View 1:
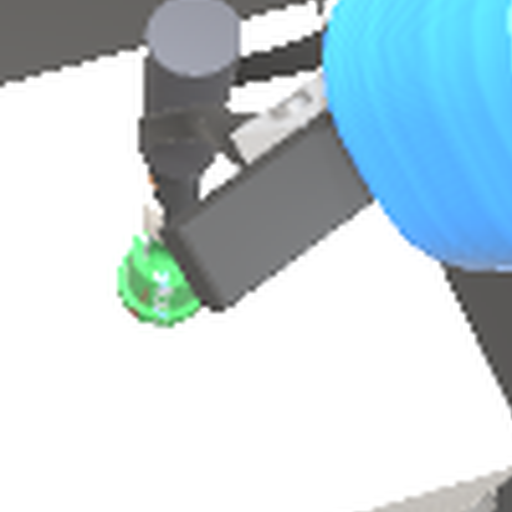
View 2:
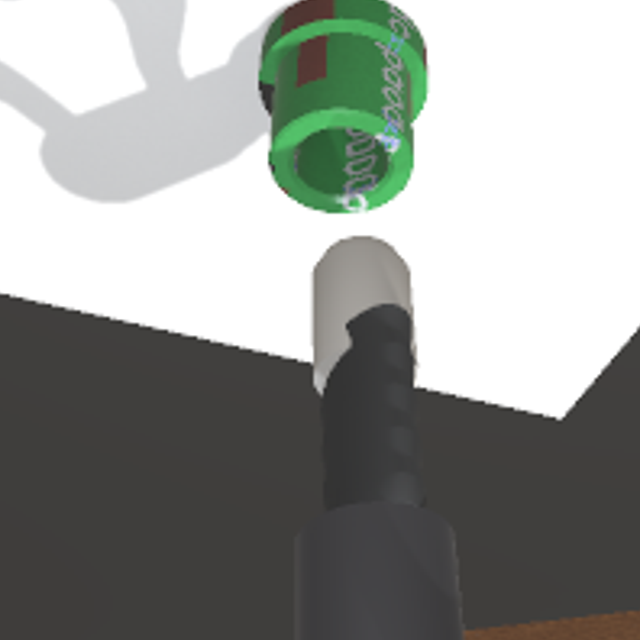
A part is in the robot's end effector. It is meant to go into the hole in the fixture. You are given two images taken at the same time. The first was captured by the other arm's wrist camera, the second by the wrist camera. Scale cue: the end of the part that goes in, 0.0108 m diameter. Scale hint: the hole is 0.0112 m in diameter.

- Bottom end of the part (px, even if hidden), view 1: (166, 223)
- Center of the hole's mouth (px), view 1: (170, 249)
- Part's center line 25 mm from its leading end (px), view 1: (174, 167)
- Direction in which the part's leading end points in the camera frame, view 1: [0.09, 0.36, 0.93]
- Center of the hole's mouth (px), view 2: (341, 166)
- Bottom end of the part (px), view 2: (360, 261)
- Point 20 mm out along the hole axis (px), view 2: (336, 296)
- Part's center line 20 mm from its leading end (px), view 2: (367, 410)
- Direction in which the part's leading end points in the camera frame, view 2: [-0.05, -0.77, 0.63]
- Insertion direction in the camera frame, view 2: [0.00, -0.77, 0.64]
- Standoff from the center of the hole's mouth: 14.3 mm
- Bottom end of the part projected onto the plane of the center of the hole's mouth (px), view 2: (361, 170)
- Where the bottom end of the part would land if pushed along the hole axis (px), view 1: (159, 253)
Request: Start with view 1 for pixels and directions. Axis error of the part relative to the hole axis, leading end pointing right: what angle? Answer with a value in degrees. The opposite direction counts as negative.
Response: 2
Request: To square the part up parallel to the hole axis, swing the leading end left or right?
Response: Left
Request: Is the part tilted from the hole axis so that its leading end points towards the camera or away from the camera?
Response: Away
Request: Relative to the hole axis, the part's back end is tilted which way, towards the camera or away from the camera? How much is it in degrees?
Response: 2° towards
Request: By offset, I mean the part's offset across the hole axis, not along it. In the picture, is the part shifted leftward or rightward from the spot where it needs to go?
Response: It's shifted leftward.
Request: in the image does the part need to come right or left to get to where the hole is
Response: right
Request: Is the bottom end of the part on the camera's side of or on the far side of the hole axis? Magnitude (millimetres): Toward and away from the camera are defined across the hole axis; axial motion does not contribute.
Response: 1.4 mm to the camera's side
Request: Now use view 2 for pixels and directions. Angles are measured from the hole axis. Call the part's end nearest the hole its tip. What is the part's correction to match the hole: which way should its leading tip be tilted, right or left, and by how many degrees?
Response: Right, 3 degrees
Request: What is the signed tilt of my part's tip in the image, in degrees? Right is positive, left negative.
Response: -3°
